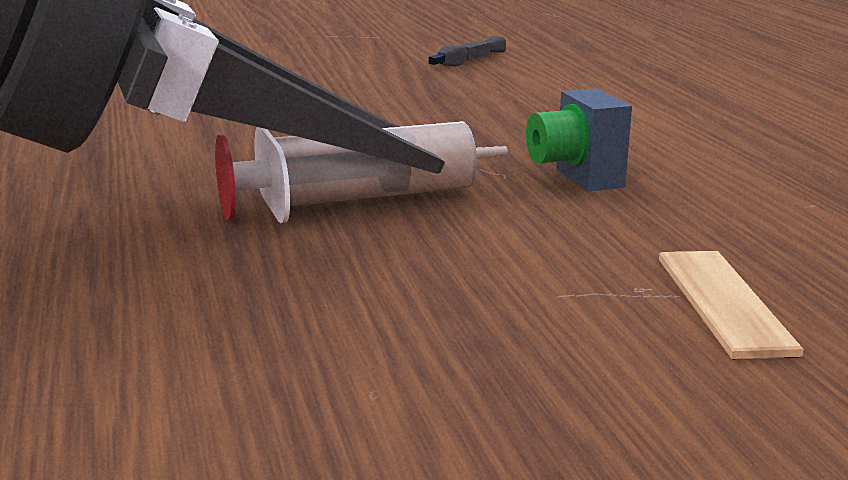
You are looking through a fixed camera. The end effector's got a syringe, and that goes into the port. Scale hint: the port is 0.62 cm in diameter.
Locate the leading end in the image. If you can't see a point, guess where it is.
[505, 150]
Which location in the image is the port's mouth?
[536, 138]
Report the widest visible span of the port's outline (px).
18 px
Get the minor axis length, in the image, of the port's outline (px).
7 px
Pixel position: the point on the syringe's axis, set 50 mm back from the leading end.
[367, 163]
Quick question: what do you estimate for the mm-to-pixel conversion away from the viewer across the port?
1.2
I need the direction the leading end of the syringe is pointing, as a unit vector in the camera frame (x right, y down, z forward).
[0.94, -0.11, 0.32]
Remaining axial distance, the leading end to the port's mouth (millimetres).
11.8 mm
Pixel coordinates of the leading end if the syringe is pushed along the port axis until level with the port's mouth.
[536, 147]
